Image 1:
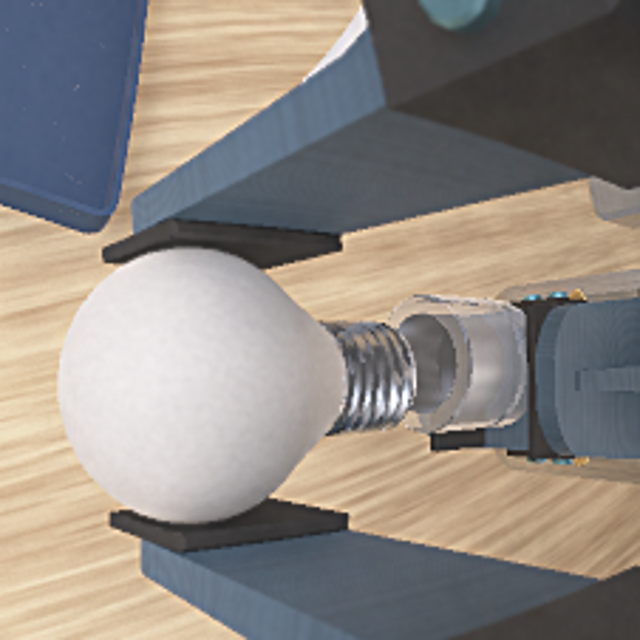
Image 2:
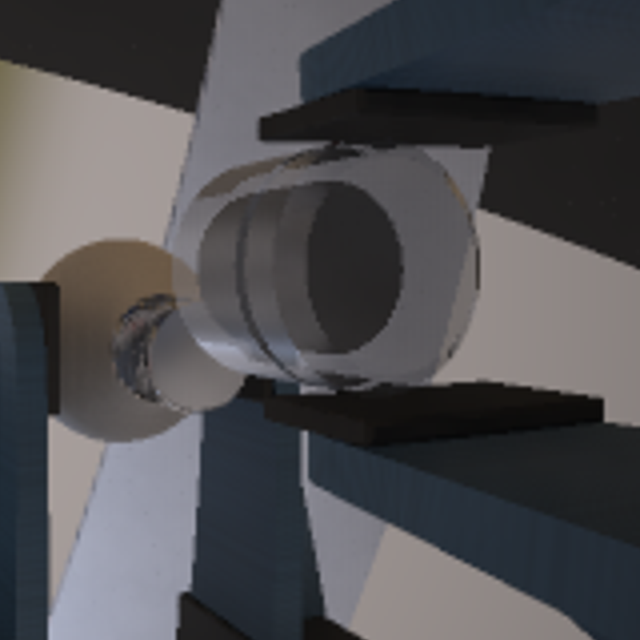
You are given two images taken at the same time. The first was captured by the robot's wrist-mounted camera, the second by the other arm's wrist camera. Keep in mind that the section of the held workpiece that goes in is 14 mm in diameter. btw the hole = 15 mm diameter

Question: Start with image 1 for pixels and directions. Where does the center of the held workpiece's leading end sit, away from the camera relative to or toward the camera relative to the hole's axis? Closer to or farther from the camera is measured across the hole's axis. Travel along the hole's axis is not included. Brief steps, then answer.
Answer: Image 1: leading end at [381, 375], hole at [421, 363]
Image 2: leading end at [200, 355], hole at [264, 268]
Let g be the gap along the axis, d the offset away from image 1's camera, and s the offset downward in image 1
s ≈ 1.6 mm
In image 1 it looks 5.6 mm out along the axis: 0.64 g + 0.77 d - 0.01 s = 5.6
In image 2 it looks 10.0 mm across the axis (down is positive): -1.0 d - 0.01 s = 10.0
Solving: g = 20.8 mm, d = -10.0 mm
Answer: Toward
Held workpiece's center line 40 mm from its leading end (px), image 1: [121, 388]
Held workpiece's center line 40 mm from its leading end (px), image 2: [102, 337]
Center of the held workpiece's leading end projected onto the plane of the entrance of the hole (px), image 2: [280, 369]
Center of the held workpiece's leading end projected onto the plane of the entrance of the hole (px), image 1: [469, 373]
